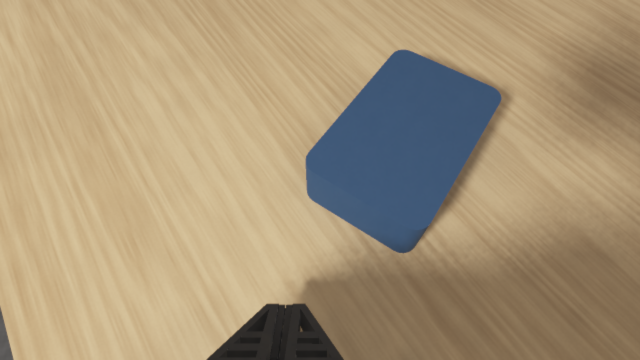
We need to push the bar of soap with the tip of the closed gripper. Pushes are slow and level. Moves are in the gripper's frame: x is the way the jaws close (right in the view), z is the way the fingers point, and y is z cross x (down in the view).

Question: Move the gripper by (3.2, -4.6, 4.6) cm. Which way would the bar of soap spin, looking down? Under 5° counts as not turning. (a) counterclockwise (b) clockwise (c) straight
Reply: b

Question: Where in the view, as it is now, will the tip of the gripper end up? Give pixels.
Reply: (369, 149)

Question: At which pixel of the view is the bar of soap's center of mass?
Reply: (403, 143)

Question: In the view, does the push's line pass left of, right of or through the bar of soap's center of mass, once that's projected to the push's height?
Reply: Left of it

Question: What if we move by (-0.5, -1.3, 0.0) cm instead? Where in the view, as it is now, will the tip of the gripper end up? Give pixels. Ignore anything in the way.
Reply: (270, 275)

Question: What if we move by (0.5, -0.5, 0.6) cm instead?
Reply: (301, 287)

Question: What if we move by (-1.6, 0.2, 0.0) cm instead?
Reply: (237, 316)

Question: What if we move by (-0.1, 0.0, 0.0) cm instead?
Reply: (283, 310)
